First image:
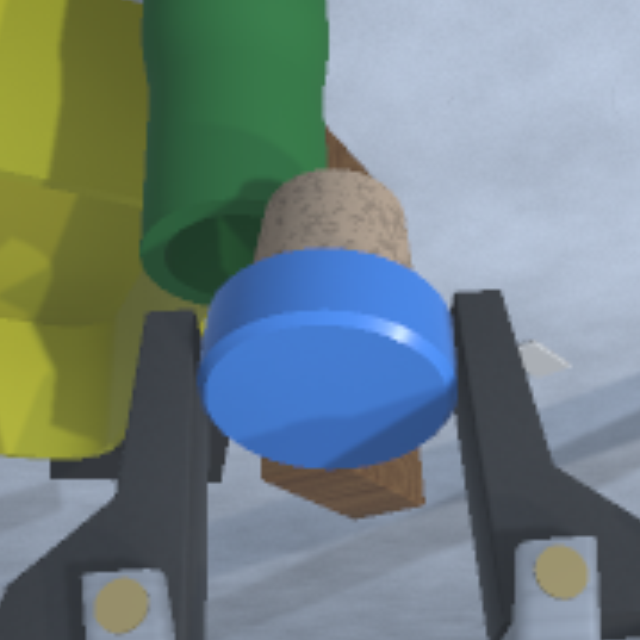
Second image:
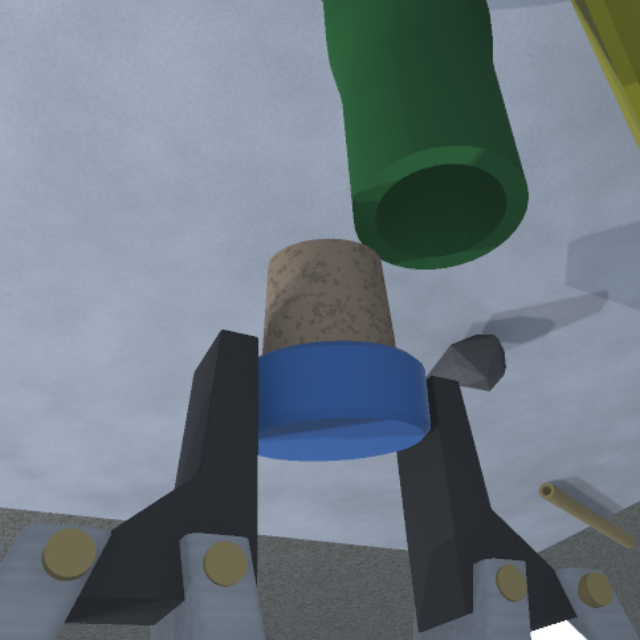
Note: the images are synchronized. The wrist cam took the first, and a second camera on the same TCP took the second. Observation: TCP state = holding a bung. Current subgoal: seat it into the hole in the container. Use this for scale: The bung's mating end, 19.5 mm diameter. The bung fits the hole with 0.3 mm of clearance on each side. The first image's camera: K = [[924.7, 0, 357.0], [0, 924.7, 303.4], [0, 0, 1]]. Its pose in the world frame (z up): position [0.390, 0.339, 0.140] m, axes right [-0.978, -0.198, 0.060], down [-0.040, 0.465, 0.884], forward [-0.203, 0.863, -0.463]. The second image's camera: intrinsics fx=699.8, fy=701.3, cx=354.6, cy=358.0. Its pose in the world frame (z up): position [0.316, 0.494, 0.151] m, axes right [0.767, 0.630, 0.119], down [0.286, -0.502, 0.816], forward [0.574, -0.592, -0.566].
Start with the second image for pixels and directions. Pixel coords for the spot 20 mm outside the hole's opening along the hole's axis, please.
(460, 322)

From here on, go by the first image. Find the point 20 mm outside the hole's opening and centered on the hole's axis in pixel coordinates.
(239, 388)

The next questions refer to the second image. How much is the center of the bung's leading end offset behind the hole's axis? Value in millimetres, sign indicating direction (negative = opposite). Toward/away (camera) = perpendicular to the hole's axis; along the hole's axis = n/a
3

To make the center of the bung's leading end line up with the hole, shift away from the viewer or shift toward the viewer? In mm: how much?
3 mm toward

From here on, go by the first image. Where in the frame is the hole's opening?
(238, 258)

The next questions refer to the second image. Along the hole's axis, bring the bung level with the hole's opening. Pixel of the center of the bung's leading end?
(323, 243)

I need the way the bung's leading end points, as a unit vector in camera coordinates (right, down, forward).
[-0.06, -0.94, 0.34]

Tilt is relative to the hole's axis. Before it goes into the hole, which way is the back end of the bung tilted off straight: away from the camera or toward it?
The back end is tilted 11° away from the camera.

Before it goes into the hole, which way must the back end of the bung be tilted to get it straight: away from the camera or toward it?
The back end must be tilted 11° toward the camera.

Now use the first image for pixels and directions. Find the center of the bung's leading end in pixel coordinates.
(334, 223)

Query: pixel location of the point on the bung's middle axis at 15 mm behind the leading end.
(330, 314)

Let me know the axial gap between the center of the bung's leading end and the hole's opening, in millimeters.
5

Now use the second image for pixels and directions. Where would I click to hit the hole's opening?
(440, 214)

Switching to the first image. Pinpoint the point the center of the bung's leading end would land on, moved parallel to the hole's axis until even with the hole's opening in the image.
(332, 193)

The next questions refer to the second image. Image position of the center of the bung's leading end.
(325, 267)

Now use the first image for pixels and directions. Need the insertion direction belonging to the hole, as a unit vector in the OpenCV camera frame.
[-0.07, -0.85, 0.52]
